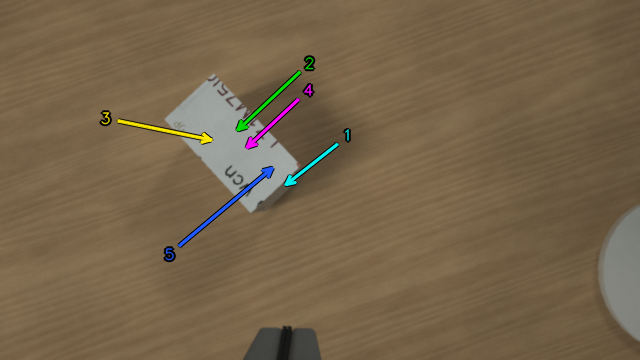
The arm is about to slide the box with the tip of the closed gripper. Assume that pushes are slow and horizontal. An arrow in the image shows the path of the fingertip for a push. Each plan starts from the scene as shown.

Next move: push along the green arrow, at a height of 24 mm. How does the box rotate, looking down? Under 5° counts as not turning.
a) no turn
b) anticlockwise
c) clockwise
b

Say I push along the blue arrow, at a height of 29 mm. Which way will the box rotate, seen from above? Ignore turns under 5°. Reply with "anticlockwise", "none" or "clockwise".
anticlockwise

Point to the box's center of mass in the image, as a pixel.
(241, 148)
